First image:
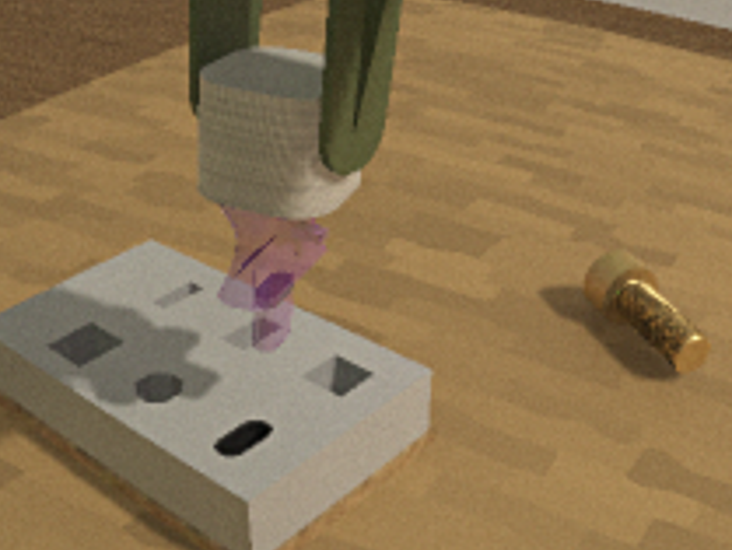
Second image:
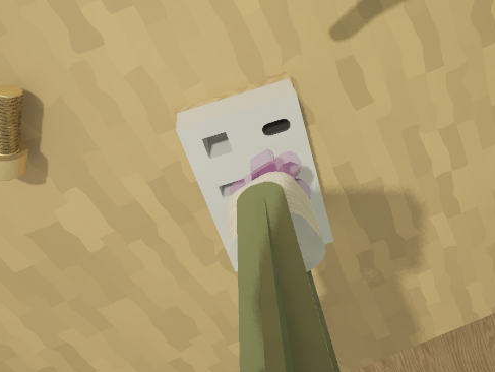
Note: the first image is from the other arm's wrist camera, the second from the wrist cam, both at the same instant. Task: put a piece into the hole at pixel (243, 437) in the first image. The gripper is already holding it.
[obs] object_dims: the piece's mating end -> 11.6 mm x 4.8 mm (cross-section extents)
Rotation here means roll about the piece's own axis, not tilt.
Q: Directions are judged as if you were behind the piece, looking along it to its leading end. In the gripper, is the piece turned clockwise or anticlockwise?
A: anticlockwise
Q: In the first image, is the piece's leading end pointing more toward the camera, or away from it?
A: away
